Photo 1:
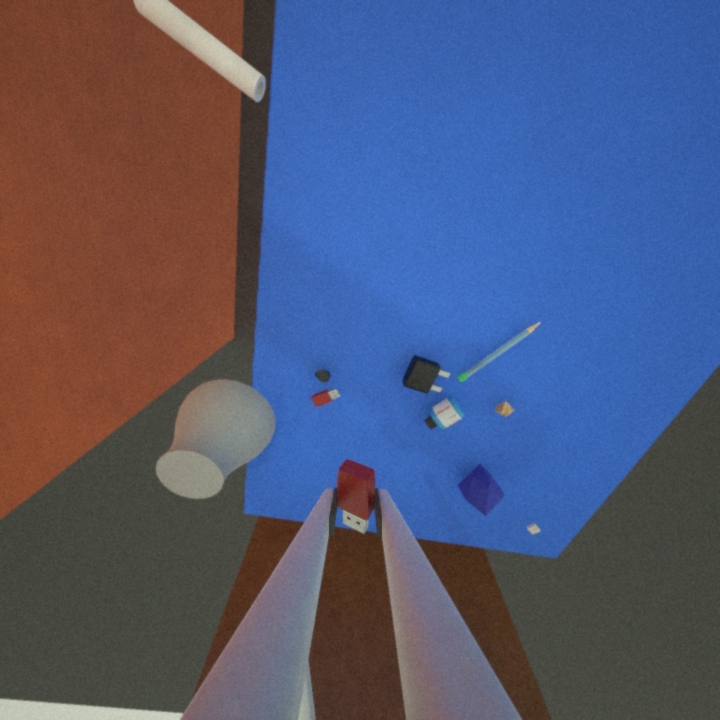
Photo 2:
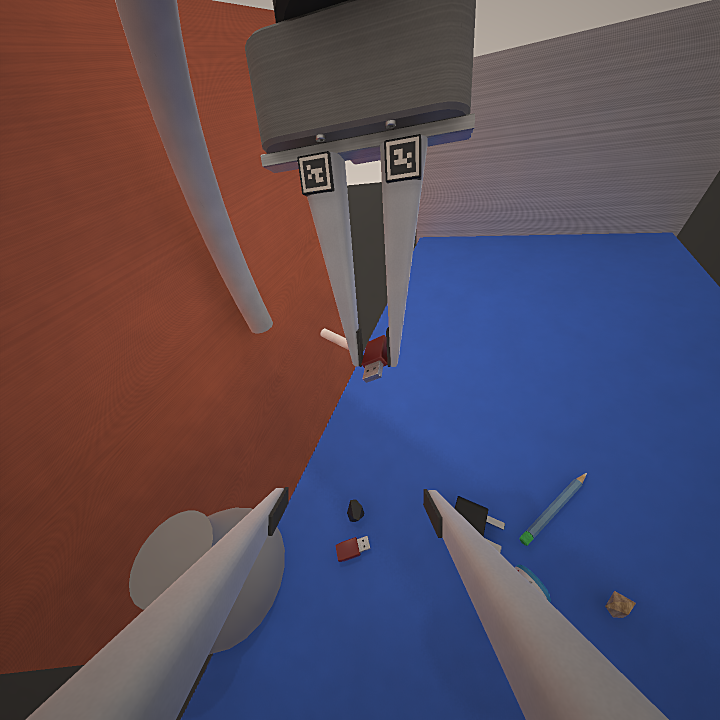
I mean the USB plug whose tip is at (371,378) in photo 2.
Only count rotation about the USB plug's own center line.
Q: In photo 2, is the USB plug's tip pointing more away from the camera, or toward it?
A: toward
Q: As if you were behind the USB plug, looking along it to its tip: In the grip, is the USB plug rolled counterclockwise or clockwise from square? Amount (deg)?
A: clockwise, 27 deg
